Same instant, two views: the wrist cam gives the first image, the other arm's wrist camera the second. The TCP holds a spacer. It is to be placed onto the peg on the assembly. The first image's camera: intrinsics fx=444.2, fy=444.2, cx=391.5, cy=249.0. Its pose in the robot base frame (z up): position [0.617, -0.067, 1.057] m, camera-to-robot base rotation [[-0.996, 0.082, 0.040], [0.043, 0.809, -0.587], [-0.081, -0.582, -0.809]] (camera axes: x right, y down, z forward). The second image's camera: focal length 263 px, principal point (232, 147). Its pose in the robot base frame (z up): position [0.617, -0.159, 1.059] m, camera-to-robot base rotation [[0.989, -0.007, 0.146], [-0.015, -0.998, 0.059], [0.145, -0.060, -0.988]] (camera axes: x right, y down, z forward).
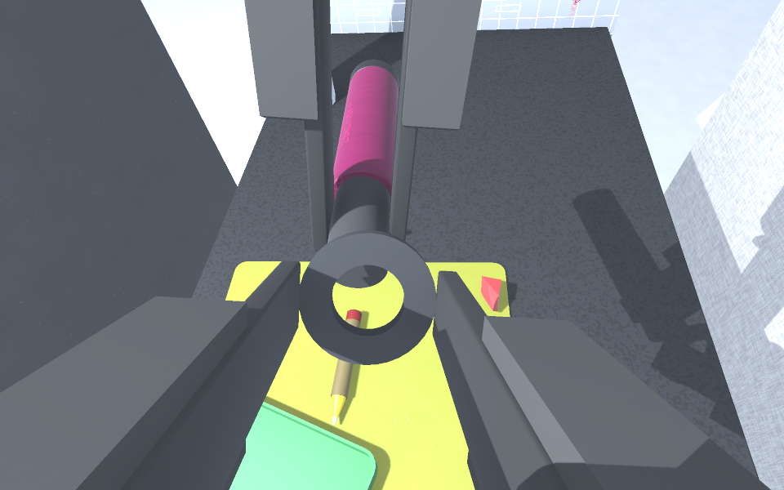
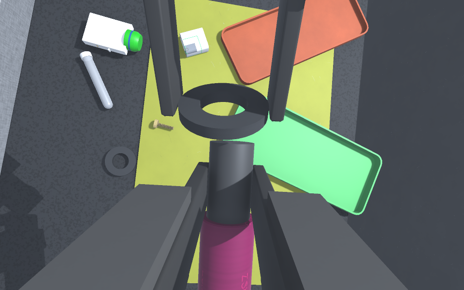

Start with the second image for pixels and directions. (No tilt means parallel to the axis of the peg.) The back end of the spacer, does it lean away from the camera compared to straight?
No

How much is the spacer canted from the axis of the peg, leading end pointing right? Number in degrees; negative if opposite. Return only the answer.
1

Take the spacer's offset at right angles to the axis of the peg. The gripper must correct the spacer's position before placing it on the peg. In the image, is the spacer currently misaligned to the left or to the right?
To the left

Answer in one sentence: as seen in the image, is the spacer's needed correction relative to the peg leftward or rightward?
Its needed correction is rightward.

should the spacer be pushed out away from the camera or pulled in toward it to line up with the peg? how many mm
pushed out away from the camera, 2.0 mm

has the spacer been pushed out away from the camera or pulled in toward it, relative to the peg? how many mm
pulled in toward the camera, 2.0 mm
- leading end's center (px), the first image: (368, 295)
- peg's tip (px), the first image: (356, 267)
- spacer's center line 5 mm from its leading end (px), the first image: (367, 300)
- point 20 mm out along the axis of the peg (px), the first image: (351, 316)
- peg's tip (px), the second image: (232, 142)
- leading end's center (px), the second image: (223, 113)
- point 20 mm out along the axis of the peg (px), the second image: (234, 99)
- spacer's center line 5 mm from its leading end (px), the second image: (223, 104)
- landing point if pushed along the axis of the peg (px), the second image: (222, 141)
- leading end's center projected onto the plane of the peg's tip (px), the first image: (370, 264)
